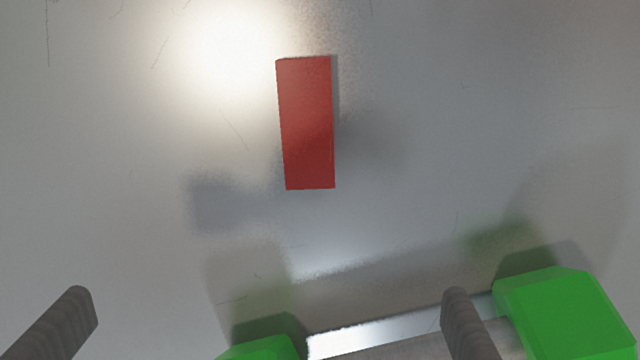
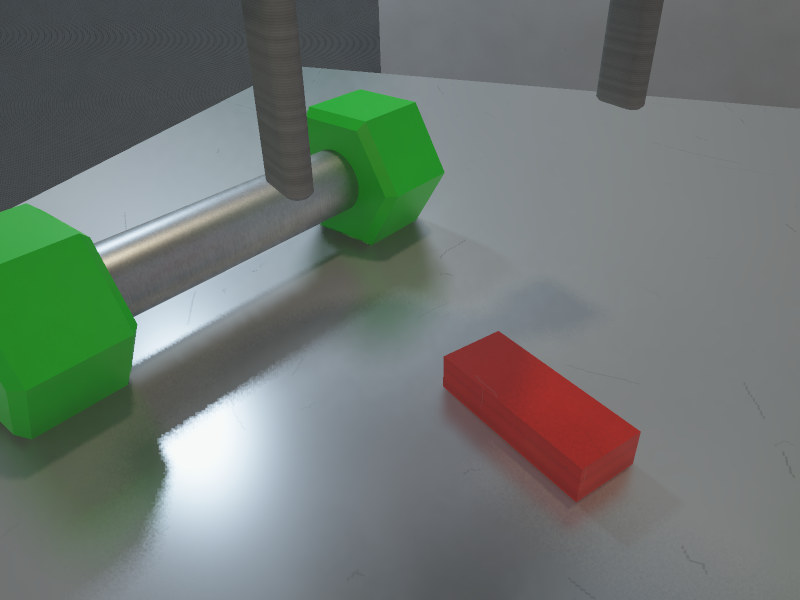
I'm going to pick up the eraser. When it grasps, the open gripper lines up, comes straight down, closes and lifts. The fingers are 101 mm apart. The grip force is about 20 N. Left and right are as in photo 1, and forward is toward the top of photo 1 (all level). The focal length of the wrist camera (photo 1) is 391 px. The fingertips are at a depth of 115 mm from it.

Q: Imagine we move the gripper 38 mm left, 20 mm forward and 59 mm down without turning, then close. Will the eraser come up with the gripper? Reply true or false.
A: false
